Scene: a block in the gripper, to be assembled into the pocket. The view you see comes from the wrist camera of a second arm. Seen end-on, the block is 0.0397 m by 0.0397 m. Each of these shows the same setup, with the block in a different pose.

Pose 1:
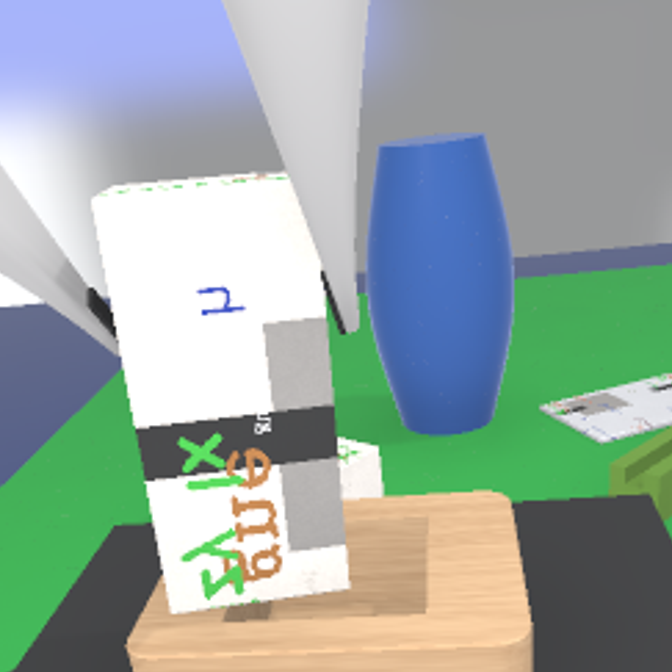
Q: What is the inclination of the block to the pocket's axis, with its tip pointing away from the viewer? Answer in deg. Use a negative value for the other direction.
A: -2
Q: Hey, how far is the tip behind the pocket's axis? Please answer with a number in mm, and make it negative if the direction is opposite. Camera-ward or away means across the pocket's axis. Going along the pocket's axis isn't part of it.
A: +5
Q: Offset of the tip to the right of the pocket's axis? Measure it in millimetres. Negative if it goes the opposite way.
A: -18
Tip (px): [256, 562]
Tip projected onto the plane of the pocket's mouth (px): [257, 568]

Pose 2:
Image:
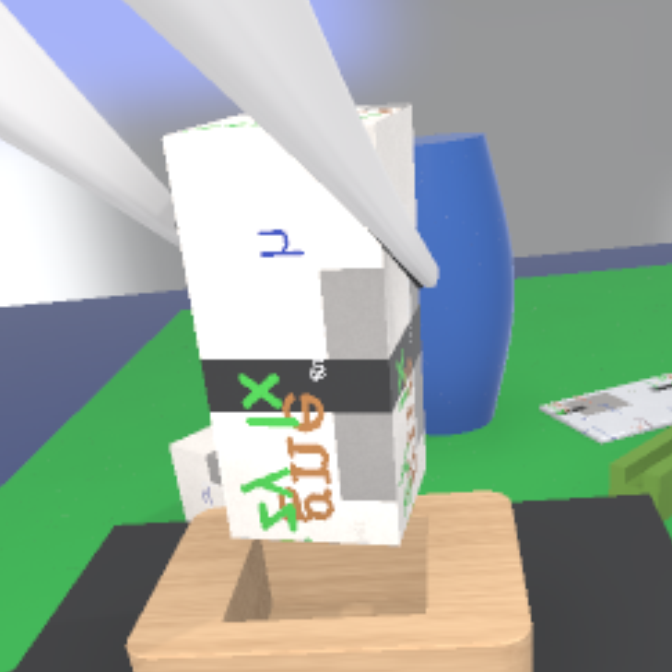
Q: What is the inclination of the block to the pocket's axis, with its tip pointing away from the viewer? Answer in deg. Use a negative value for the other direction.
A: +2
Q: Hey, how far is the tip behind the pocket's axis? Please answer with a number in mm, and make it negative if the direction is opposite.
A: +12
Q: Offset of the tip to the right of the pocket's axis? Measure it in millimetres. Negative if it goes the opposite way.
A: +2
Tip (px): [334, 501]
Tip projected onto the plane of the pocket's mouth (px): [339, 540]

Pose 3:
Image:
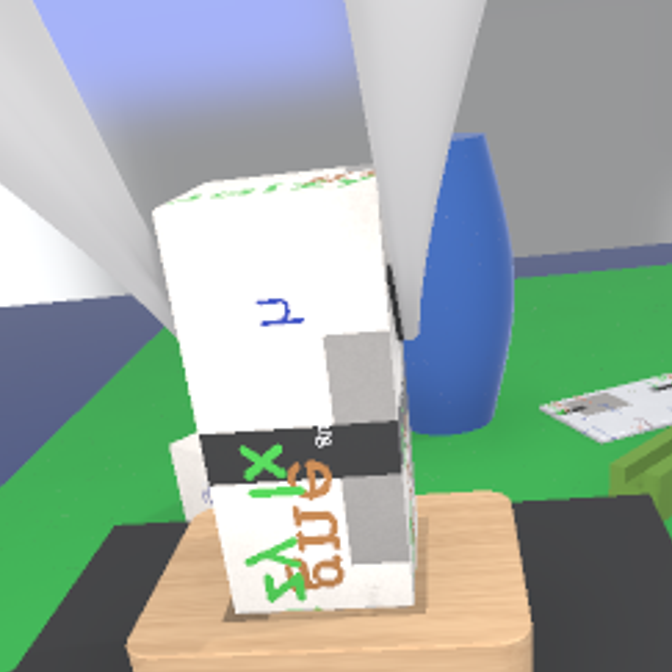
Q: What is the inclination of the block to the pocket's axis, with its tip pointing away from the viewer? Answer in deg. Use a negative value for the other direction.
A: 0
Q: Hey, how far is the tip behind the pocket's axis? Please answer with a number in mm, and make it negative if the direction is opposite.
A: 0
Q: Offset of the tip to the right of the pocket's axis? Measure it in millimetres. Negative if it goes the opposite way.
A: 0
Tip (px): [333, 564]
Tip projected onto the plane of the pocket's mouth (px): [333, 565]

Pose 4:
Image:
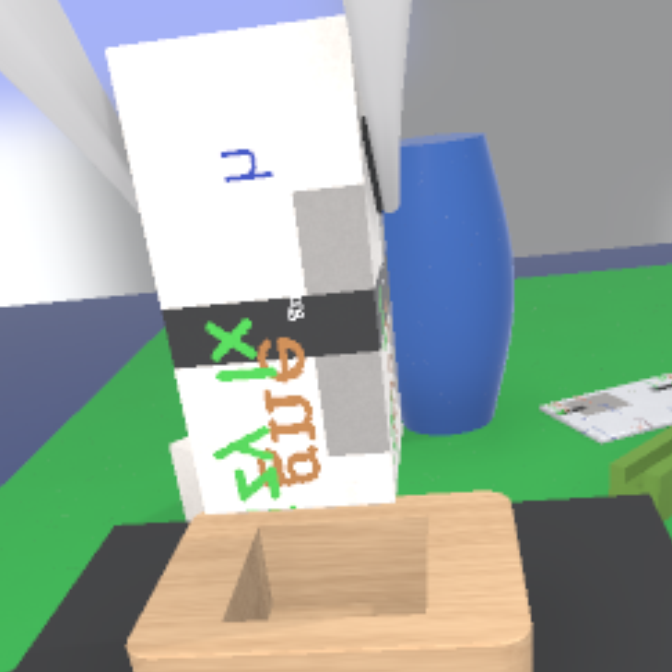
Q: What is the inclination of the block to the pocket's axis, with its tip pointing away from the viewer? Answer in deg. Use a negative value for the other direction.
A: 0
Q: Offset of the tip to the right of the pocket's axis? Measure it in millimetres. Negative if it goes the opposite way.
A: -2
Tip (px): [311, 470]
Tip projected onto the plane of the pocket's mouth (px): [325, 565]

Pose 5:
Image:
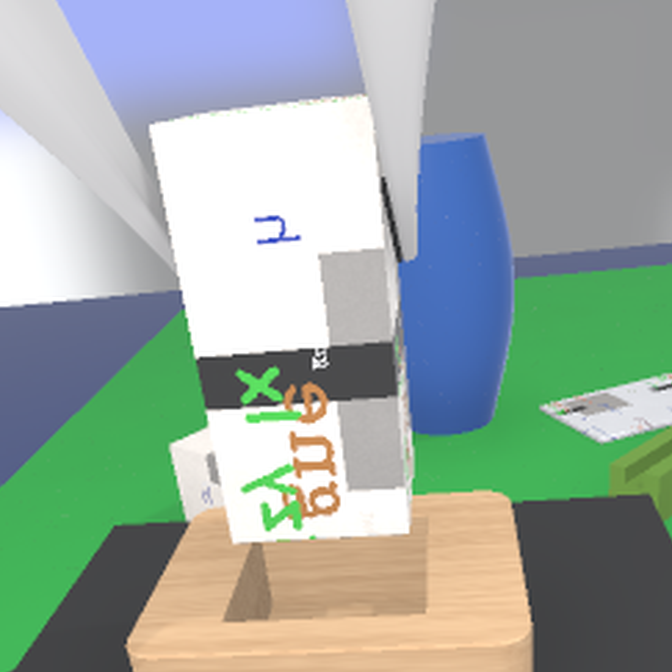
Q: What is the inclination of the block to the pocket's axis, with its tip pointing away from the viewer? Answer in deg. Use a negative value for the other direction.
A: 0
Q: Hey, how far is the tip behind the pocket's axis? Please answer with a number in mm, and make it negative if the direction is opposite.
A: +9
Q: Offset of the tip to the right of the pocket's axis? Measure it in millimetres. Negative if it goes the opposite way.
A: +1
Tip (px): [329, 499]
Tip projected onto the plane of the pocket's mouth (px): [336, 547]
